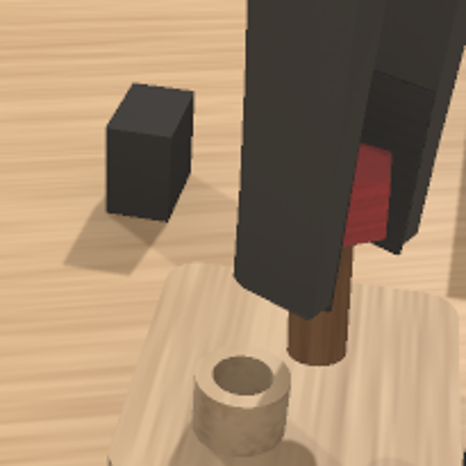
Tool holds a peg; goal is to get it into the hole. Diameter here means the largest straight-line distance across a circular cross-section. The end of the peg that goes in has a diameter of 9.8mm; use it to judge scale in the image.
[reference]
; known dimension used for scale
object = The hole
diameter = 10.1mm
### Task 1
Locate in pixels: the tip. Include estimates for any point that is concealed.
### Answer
[316, 350]
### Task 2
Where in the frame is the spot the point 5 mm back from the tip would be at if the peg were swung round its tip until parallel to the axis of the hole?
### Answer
[320, 326]
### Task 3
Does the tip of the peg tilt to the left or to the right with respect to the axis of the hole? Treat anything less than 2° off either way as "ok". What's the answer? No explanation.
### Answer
right
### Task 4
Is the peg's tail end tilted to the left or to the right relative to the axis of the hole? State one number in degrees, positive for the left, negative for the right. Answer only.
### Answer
4.0
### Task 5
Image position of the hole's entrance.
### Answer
[243, 375]
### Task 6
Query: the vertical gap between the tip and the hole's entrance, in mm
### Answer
2 mm
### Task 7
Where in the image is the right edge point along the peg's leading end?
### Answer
[346, 351]
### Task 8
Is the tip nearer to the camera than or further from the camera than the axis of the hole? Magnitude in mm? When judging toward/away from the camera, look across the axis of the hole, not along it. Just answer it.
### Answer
further, 6 mm
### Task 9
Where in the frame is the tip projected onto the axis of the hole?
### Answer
[244, 365]
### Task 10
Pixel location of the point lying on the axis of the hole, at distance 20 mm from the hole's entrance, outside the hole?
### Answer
[252, 275]
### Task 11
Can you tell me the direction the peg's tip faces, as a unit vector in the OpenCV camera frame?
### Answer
[0.02, 0.84, 0.54]
